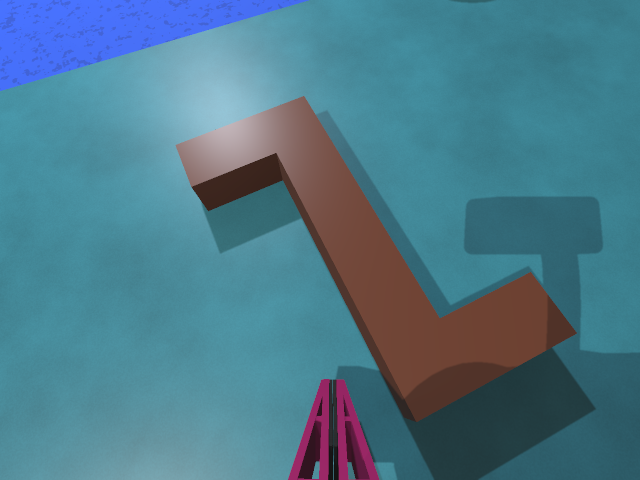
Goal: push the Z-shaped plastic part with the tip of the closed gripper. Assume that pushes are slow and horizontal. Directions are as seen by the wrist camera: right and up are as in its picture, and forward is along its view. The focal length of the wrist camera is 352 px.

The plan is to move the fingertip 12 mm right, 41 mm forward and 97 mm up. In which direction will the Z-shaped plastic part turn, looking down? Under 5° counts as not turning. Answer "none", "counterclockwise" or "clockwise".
none
